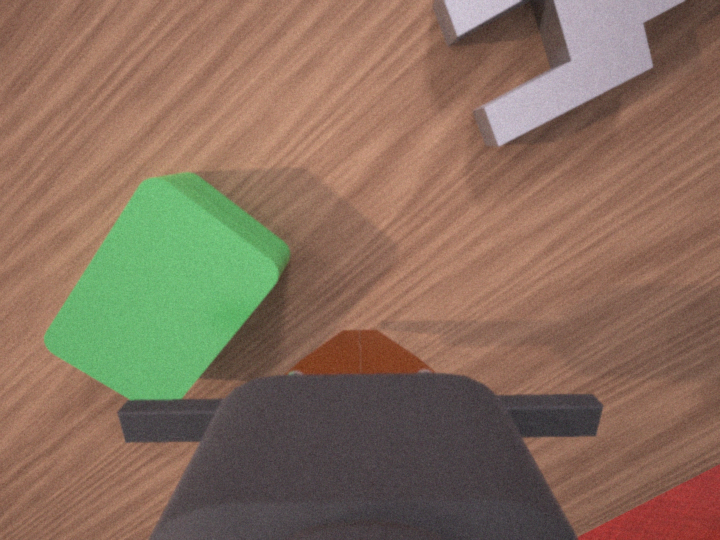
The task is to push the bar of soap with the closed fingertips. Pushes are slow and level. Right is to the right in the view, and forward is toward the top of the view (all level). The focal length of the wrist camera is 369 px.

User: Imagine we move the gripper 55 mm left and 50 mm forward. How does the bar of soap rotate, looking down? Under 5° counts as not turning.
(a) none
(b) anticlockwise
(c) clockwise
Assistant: b
